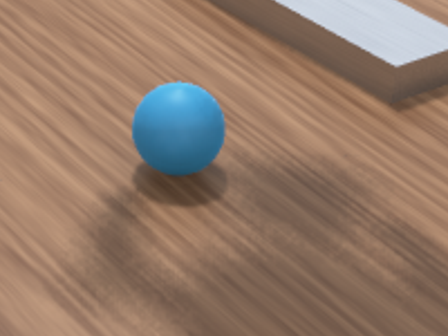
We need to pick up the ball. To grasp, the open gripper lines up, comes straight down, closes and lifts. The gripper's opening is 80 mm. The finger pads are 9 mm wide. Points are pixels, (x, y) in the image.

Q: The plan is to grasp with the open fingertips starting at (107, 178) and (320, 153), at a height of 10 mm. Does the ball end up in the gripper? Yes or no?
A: No
